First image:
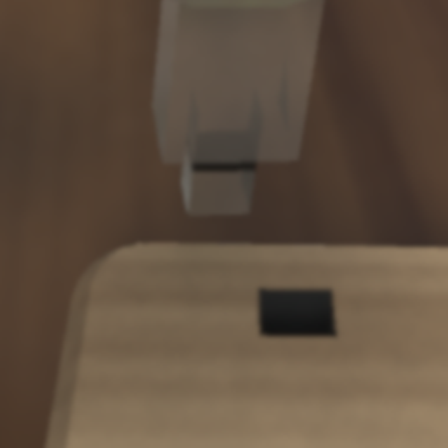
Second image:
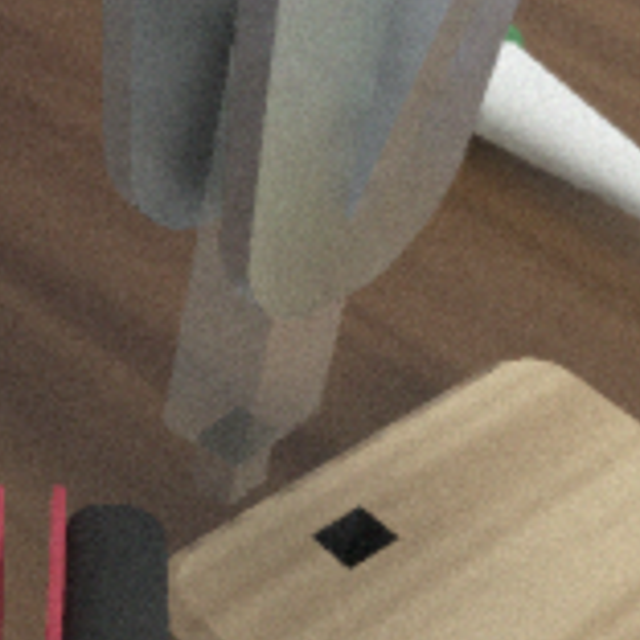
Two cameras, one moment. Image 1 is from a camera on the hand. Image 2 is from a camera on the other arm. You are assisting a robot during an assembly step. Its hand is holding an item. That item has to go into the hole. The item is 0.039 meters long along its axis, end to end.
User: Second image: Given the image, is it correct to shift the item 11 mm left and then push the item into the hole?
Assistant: Not yet. That move goes the wrong way. Swing the item's rear end 6° to the near side, pivoting on its bottom. Turn it 10° clockwise, as seen from its rear end. Move the item 11 mm right. Then slide it straight in.
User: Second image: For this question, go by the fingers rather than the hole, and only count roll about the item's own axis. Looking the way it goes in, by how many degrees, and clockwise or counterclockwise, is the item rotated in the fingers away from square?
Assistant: It's rotated 10° counterclockwise away from square.
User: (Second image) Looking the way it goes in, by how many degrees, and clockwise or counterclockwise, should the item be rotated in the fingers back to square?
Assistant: It should be rotated 10° clockwise back to square.
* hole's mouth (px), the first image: [296, 312]
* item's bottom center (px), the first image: [214, 199]
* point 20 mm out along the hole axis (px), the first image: [308, 94]
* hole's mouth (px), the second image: [355, 537]
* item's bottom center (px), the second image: [226, 483]
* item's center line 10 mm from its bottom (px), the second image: [249, 381]
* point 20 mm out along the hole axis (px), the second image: [408, 348]
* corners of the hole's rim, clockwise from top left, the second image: [310, 536], [360, 504], [399, 538], [349, 570]
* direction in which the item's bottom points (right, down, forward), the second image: [-0.09, 0.73, 0.68]
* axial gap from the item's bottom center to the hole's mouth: 3 mm
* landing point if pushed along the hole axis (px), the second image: [222, 505]
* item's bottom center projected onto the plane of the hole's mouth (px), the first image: [214, 223]
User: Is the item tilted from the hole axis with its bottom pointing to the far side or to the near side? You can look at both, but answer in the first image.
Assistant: near side
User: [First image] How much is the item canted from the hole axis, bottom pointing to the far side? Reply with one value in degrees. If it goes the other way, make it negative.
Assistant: -3
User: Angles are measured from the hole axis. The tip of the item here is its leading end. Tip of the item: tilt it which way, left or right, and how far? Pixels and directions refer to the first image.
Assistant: 5° to the right
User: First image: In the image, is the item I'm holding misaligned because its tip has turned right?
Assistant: No
